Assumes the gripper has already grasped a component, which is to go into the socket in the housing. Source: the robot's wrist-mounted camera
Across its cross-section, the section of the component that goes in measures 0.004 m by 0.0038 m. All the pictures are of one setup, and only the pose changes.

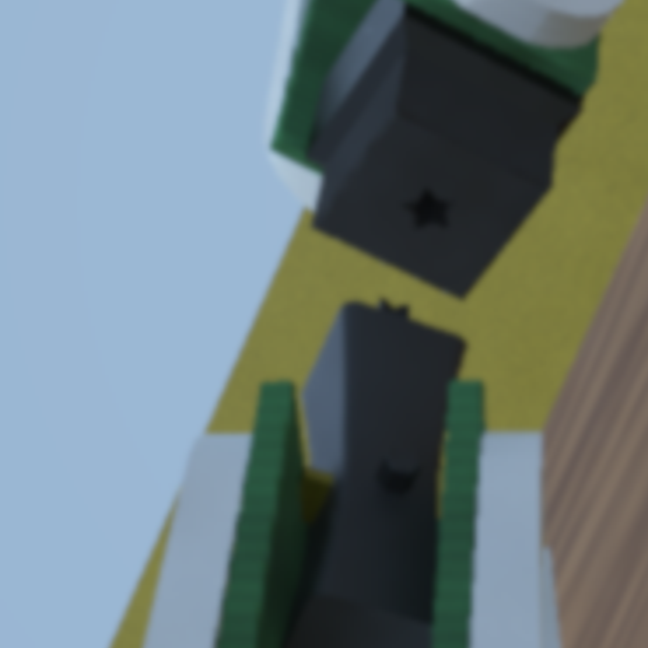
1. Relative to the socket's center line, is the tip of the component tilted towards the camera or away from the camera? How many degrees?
8.0° away

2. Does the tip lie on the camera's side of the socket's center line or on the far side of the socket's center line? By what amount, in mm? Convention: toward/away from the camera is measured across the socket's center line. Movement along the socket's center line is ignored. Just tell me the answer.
5.5 mm to the far side

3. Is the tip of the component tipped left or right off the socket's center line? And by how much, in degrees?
3.3° left

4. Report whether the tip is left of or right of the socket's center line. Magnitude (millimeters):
1.9 mm left

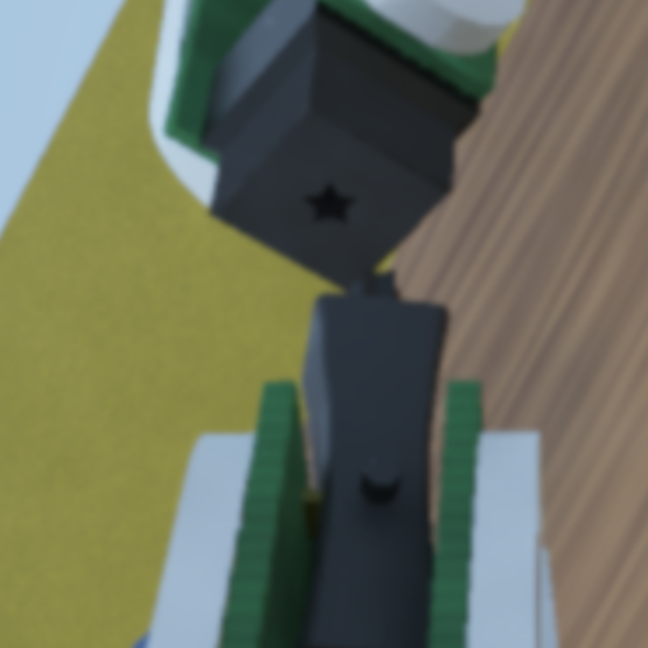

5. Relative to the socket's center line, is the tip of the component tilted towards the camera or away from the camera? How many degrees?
1.2° towards

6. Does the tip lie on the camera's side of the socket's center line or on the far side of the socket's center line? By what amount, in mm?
0.8 mm to the camera's side

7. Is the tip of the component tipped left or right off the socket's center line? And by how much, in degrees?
2.5° left

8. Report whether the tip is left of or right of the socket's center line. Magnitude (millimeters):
4.4 mm right

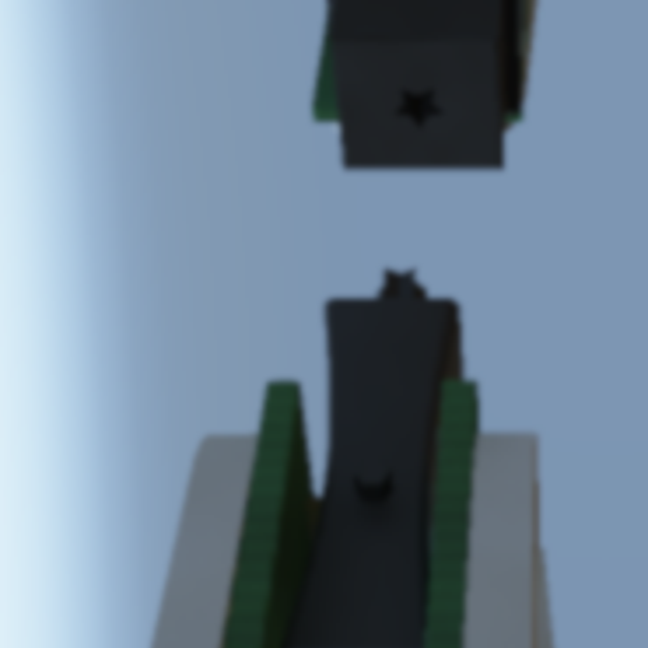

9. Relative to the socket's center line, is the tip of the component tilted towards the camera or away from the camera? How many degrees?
0.0°

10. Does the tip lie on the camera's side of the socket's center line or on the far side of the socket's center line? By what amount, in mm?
0.0 mm

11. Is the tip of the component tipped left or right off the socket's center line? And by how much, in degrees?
0.0°

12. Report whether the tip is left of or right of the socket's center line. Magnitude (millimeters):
0.0 mm

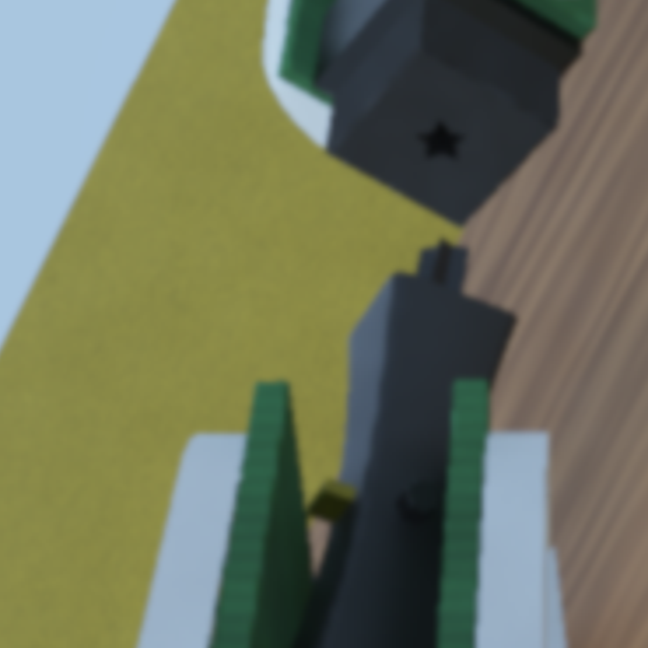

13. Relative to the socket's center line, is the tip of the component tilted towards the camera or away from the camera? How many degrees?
10.0° towards

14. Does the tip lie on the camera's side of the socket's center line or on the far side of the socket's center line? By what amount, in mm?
4.2 mm to the camera's side

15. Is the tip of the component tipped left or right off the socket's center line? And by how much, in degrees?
5.4° right

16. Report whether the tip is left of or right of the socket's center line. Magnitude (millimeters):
1.2 mm right

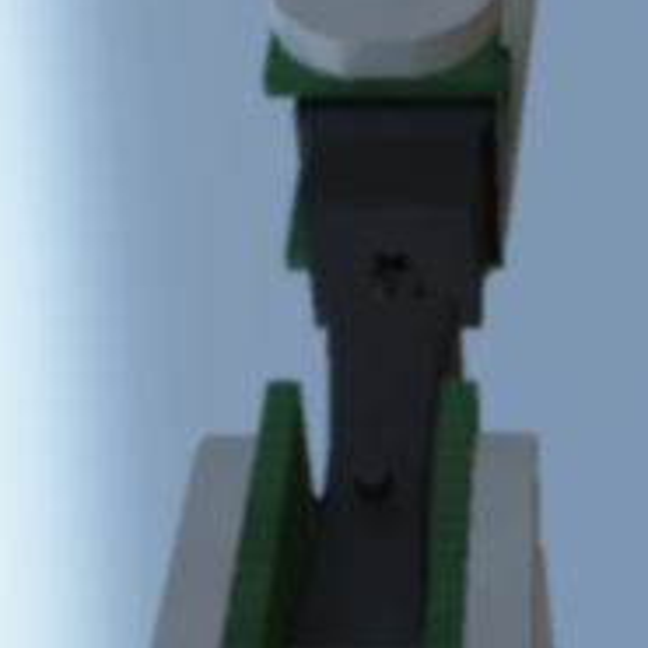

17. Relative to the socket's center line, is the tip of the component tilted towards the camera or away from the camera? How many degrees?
0.0°

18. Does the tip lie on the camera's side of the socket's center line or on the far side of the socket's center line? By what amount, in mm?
6.5 mm to the camera's side

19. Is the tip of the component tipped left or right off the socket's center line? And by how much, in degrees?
0.0°

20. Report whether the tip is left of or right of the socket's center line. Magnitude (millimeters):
0.8 mm right
